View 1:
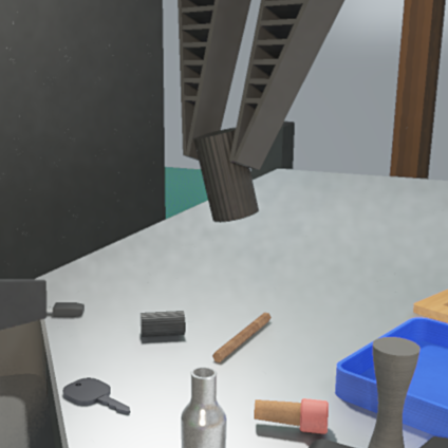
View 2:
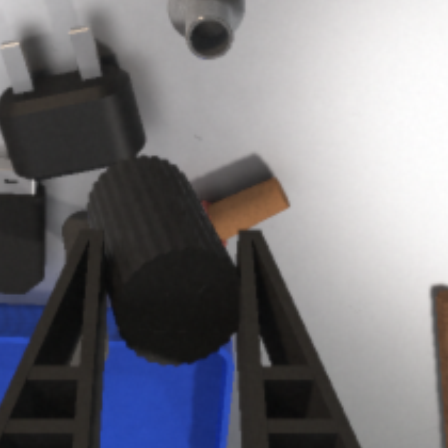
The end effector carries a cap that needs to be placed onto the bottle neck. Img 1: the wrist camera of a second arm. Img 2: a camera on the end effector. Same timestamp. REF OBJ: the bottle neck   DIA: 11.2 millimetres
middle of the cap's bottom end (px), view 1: x=235, y=215
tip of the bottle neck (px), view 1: x=203, y=372
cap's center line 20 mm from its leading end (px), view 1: x=224, y=164
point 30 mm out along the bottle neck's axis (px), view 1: x=203, y=306
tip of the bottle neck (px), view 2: x=209, y=38
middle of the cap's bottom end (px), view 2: x=140, y=204
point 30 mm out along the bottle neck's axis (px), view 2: x=215, y=93
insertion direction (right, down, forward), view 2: [0.00, -0.42, 0.91]
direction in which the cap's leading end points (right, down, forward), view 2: [-0.20, -0.31, 0.93]
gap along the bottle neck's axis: 70.2 mm
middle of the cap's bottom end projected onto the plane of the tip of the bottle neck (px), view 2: x=149, y=43
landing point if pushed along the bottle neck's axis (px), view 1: x=232, y=382
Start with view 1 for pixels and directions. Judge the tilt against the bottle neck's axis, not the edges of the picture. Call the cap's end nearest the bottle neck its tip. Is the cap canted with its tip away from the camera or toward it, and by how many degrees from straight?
Tip toward the camera, 2°
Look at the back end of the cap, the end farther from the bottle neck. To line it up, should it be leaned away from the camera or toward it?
Toward it
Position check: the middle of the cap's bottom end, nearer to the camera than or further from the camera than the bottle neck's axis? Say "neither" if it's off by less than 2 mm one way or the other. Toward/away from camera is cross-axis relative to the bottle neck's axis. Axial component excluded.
nearer
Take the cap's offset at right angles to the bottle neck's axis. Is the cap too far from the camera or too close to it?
Too close to the camera, by 7.5 mm.
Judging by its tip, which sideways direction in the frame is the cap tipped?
Right
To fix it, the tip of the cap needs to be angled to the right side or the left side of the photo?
It needs to be angled to the left side.
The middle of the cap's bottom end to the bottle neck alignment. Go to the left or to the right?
left
